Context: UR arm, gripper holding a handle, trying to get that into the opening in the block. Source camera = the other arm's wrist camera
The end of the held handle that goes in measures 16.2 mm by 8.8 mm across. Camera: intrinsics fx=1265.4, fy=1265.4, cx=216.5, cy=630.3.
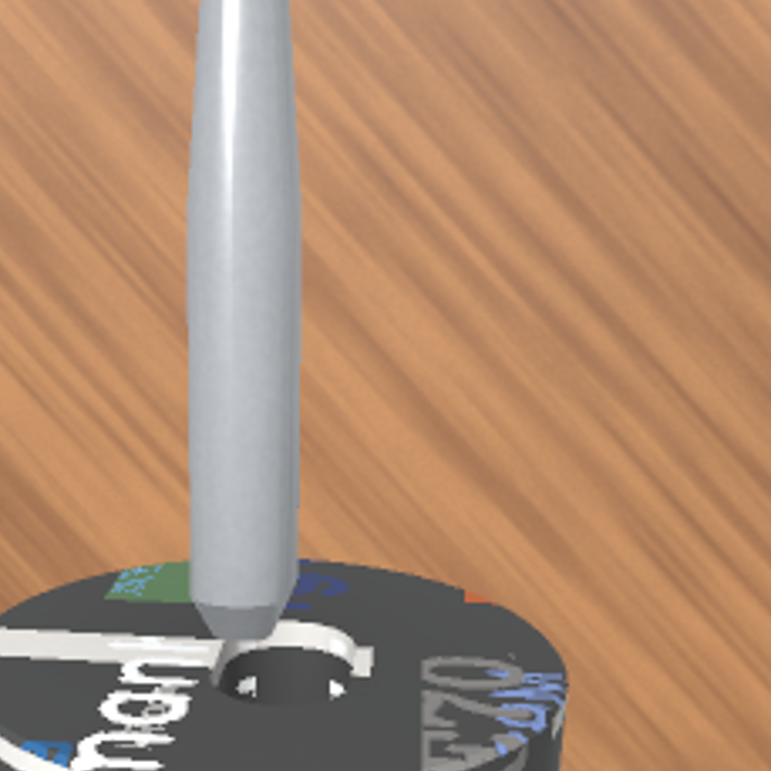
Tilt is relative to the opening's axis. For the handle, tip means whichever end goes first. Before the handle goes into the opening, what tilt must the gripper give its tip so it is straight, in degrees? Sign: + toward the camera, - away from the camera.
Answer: -5.8°
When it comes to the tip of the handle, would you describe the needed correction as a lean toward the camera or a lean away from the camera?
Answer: Away
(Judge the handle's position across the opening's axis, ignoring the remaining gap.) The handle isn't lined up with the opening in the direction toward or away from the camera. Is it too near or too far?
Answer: Too far
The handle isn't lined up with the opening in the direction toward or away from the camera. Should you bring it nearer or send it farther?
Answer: Nearer
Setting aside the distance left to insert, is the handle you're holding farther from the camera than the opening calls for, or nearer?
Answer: Farther
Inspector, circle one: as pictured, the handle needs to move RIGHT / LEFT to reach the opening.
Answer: Right
